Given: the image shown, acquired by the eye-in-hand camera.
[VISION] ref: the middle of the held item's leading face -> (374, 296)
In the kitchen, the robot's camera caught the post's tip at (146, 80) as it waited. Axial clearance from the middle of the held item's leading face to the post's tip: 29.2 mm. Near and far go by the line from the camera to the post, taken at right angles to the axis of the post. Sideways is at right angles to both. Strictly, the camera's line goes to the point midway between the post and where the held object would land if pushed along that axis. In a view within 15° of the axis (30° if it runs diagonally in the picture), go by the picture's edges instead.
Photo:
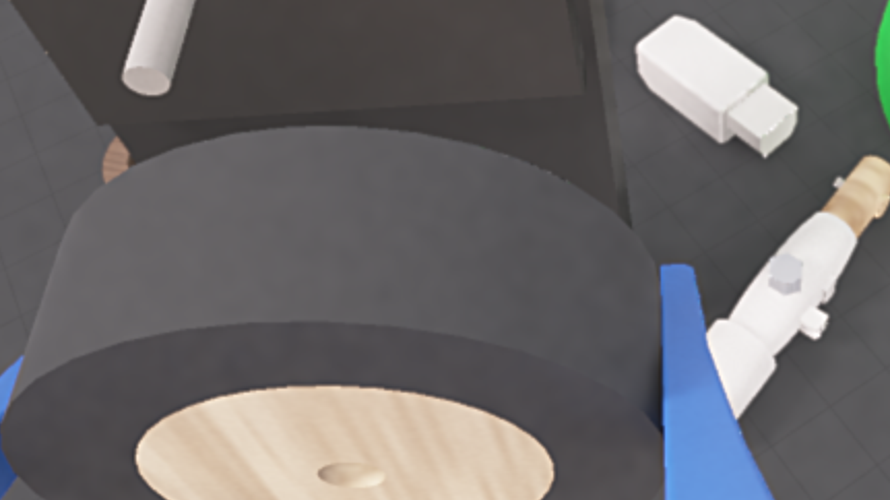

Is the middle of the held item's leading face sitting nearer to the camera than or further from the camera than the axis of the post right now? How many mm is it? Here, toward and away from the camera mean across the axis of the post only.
12.3 mm nearer
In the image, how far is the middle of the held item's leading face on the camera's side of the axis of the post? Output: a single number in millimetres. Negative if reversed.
12.3
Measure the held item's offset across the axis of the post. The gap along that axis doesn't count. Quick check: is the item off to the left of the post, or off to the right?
It's off to the right.
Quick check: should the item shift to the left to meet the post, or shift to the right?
It should shift to the left.
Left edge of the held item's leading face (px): (63, 249)
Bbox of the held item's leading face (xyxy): [63, 119, 658, 417]
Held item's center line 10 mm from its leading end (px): (361, 396)
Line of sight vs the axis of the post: 53°
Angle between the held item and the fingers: 32°
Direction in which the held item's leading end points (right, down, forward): [-0.04, -0.78, 0.63]
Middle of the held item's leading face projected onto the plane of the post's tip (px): (404, 62)
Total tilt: 0°
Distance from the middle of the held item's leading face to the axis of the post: 28.7 mm
